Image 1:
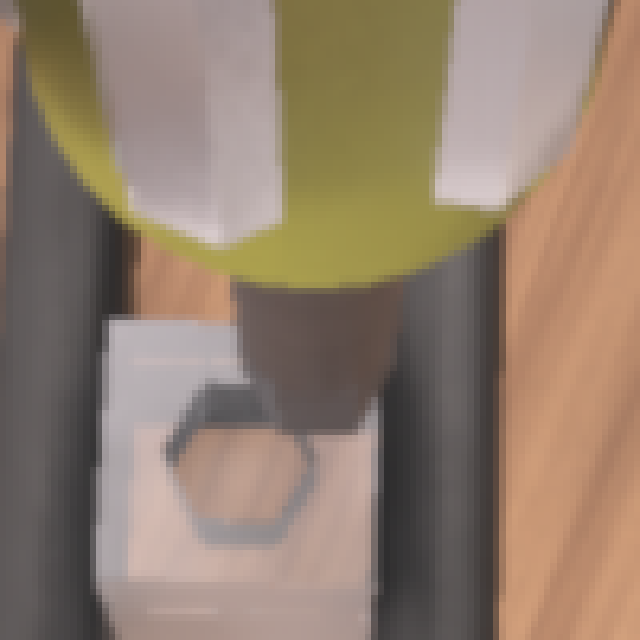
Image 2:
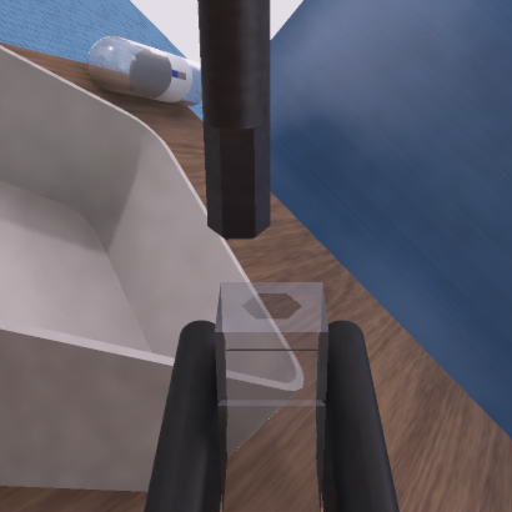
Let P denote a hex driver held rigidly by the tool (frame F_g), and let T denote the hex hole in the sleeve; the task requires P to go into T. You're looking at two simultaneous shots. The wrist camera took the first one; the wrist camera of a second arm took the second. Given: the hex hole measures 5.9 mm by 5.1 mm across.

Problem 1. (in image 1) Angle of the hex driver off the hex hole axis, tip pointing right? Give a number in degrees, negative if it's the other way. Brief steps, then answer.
Tip at (317, 366)
30 mm back along its center line: (315, 171)
If it were straight, that would be at (315, 171)
The difference has a component of 0.0 px left
At about 34.41 px/mm, that's 0.0 / 34.41 = 0.0 mm
Its rear end leans asin(0.0 / 30) = 0° that way
Final answer: 0
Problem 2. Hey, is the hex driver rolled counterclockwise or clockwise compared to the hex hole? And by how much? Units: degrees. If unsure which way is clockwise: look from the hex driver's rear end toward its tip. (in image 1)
Counterclockwise, 2 degrees
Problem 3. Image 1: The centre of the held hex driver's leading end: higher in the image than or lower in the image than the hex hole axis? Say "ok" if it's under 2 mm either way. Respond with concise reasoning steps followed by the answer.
Tip at (317, 366), hex hole at (239, 451)
Gap along the axis ≈ 8.8 mm
Pushed straight in, it lands at (317, 410)
Its miss has a component of 40.7 px up in the image
Scale that way ≈ 26.79 px/mm
Offset = 40.7 / 26.79 = 1.5 mm
Final answer: ok
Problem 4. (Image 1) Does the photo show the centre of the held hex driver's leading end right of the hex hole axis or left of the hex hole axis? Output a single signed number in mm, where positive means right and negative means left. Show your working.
Tip at (317, 366), hex hole at (239, 451)
Gap along the axis ≈ 8.8 mm
Pushed straight in, it lands at (317, 410)
Its miss has a component of 77.6 px right
Scale that way ≈ 26.3 px/mm
Offset = 77.6 / 26.3 = 3.0 mm
Final answer: 3.0
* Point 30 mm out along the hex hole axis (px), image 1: (220, 286)
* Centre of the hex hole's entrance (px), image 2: (271, 305)
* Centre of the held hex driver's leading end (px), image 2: (239, 229)
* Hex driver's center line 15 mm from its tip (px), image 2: (235, 57)
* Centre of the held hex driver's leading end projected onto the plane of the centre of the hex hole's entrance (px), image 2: (241, 314)
